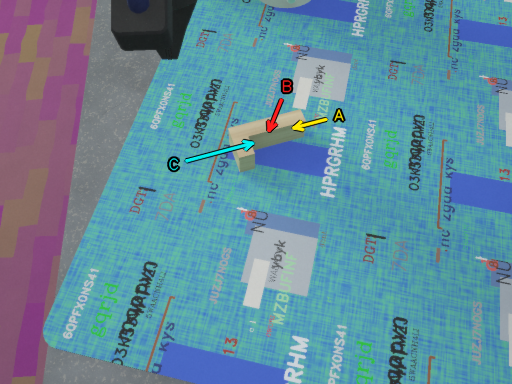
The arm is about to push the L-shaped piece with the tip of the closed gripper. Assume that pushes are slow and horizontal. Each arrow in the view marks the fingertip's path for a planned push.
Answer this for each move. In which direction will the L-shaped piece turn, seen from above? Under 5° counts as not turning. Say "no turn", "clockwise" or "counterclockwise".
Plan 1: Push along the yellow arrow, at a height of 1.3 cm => no turn
